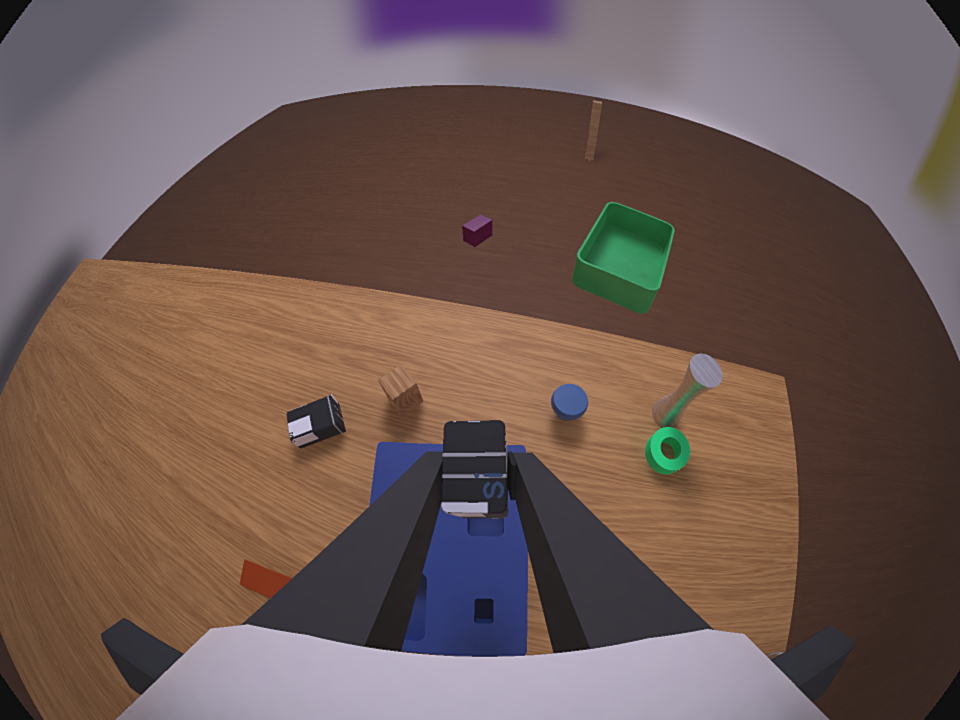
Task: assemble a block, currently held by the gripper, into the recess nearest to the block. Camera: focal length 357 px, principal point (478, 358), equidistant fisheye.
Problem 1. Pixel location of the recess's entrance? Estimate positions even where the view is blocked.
(486, 511)

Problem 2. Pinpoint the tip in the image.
(484, 484)

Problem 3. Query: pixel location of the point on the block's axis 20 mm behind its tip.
(480, 477)

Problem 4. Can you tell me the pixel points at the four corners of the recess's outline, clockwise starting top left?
(468, 486), (504, 486), (504, 536), (467, 535)

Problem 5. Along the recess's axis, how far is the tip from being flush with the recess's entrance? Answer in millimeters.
Unclear when looking along the axis: roughly 72 to 97 mm. A side view would settle it.

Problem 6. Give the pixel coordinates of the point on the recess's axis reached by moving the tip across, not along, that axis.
(483, 483)

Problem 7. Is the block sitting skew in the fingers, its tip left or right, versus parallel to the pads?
right

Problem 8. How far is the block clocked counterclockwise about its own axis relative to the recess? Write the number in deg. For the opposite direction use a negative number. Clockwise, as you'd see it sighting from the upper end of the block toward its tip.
+1

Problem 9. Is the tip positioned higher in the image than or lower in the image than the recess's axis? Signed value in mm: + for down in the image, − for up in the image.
0

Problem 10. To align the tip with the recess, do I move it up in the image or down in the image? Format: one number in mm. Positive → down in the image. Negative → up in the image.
0

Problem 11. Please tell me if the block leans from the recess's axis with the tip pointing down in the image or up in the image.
up

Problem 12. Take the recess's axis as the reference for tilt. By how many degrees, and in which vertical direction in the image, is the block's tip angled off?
5° up

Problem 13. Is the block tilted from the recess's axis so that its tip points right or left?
right

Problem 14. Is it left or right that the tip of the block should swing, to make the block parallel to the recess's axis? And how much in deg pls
3° left

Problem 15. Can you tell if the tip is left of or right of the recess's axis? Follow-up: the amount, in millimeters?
1 mm right
